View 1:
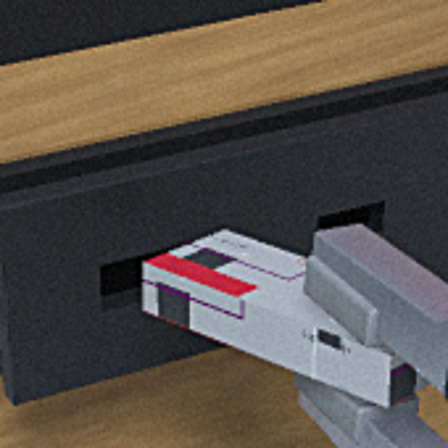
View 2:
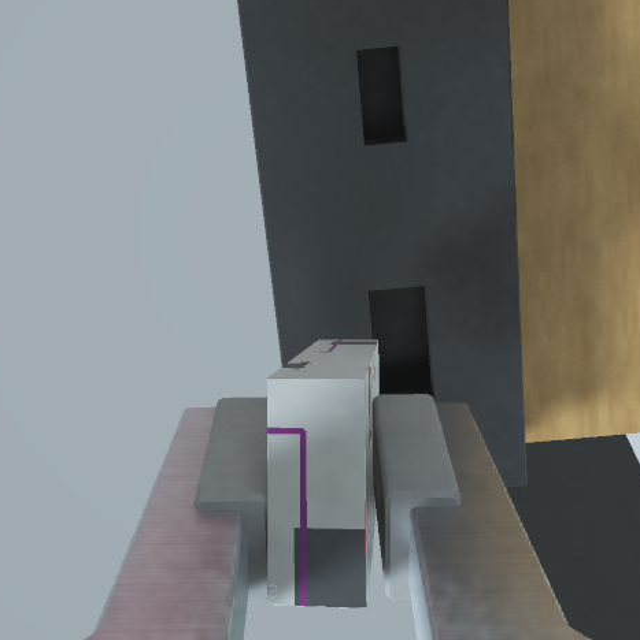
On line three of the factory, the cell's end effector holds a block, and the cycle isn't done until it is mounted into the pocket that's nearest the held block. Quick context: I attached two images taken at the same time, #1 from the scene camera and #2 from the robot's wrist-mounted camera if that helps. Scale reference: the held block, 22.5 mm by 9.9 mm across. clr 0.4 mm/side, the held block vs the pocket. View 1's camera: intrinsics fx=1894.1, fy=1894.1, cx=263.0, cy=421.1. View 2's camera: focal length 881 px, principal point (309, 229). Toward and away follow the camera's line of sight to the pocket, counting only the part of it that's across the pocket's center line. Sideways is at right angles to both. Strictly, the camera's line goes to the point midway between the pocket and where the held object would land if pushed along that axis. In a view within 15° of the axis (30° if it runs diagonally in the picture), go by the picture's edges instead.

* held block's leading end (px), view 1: (185, 269)
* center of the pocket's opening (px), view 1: (153, 275)
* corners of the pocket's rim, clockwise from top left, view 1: (99, 265), (204, 238), (204, 284), (101, 312)
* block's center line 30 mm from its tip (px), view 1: (304, 314)
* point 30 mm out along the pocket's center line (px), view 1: (221, 343)
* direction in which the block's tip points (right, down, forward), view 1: [-0.75, -0.32, 0.58]
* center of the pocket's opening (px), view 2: (402, 347)
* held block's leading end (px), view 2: (349, 407)
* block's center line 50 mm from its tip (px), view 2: (323, 473)
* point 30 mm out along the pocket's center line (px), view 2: (420, 427)
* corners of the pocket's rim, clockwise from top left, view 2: (368, 291), (427, 285), (435, 401), (378, 406)
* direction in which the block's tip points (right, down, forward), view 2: [0.10, 0.06, 0.99]
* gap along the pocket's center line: 18.3 mm
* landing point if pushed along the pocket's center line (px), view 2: (345, 361)
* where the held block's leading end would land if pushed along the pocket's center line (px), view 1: (143, 230)
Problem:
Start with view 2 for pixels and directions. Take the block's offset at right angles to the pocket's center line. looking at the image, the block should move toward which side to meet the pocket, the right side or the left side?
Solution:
the right side
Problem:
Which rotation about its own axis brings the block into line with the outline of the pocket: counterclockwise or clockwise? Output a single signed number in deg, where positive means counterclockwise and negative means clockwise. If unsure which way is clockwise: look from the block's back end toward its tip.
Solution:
4
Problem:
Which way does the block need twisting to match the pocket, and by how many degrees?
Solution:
Counterclockwise, 4°
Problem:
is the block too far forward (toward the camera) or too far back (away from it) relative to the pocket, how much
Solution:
too far back, 1.1 mm
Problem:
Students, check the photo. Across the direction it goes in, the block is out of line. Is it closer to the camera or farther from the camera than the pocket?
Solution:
Farther
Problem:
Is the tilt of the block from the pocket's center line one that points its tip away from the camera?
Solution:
yes
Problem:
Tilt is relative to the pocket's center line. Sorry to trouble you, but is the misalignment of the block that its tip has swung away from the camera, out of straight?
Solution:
Yes
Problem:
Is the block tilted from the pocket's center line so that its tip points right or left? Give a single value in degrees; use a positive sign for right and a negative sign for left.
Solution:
2
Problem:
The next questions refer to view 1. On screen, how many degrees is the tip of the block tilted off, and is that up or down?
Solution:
18°, down
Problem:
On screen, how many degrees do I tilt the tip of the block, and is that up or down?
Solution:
18°, up
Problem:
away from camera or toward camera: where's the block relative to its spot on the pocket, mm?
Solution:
toward camera, 9.5 mm
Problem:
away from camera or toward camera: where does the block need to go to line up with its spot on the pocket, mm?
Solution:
away from camera, 9.5 mm
